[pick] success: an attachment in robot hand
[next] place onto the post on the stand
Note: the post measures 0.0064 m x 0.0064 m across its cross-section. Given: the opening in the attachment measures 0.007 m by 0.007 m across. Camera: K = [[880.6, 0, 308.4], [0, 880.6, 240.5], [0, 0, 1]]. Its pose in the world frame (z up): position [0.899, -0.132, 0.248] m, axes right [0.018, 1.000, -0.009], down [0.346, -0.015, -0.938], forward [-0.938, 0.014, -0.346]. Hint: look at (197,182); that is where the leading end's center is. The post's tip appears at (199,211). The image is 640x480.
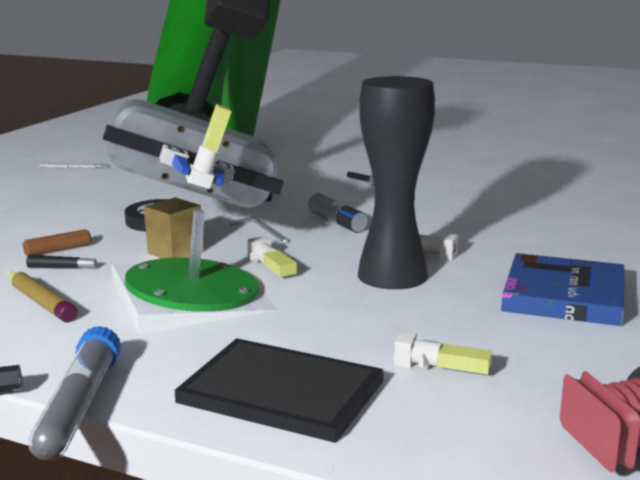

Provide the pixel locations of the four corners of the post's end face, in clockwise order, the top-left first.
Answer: (193,210), (202,210), (205,212), (196,212)
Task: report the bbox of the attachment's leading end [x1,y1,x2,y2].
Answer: [185, 176, 210, 189]
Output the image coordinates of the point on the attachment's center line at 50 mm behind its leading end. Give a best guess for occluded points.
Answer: (221,113)
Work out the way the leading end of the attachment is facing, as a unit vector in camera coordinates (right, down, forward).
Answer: [-0.35, 0.91, 0.22]
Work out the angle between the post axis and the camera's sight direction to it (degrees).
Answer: 74°
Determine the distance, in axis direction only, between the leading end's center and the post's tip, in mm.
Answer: 20 mm
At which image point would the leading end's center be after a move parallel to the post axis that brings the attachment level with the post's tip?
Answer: (195,211)
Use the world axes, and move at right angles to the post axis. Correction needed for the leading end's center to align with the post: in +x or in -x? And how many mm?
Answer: Hard to tell from this view: probably between 7 mm -x and 4 mm +x. I'd look again from closer, or from another side.
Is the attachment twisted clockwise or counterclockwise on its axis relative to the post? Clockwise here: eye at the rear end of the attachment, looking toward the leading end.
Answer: clockwise
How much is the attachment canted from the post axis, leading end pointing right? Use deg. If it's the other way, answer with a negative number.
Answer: -14
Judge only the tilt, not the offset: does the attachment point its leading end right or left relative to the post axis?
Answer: left
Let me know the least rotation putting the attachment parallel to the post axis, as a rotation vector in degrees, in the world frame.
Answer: [13, 3, 0]
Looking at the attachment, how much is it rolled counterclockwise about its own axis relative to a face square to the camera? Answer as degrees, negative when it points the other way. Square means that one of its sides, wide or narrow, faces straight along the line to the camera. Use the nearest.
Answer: 10
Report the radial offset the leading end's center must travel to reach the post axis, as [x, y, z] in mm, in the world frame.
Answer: [-1.1, 2.6, -0.4]
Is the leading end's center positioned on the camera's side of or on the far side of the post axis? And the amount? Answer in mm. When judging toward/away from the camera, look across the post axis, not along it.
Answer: Hard to tell from this view: somewhere between 5 mm to the camera's side and 6 mm to the far side. I'd look again from closer, or from another side.
